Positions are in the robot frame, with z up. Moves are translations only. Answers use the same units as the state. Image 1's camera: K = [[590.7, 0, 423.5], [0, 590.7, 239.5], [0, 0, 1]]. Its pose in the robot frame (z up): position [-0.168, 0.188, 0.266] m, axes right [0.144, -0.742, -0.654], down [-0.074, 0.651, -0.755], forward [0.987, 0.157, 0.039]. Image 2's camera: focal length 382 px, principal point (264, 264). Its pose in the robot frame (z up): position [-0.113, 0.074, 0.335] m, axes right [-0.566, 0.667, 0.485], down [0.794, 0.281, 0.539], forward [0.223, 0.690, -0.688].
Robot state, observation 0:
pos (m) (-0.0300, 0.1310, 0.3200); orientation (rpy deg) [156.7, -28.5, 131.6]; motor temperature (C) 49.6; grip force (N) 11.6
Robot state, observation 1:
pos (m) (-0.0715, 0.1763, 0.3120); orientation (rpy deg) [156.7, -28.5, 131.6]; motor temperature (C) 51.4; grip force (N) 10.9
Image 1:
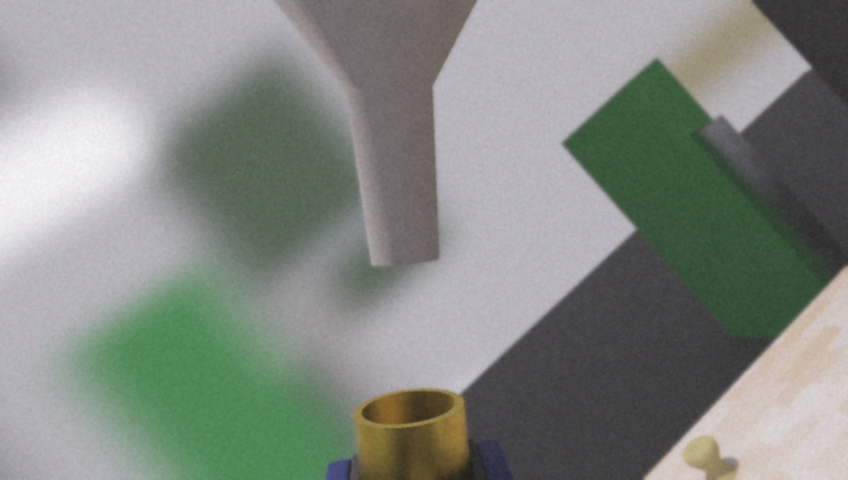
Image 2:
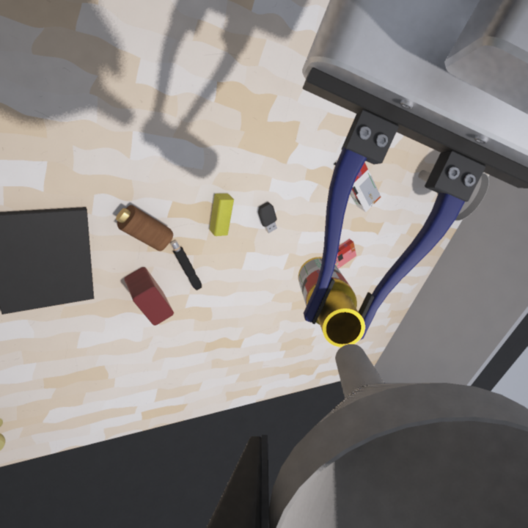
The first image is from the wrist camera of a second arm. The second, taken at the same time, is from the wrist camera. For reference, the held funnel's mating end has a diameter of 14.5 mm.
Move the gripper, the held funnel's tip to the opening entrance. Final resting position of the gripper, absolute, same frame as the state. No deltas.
(-0.0734, 0.1919, 0.2931)
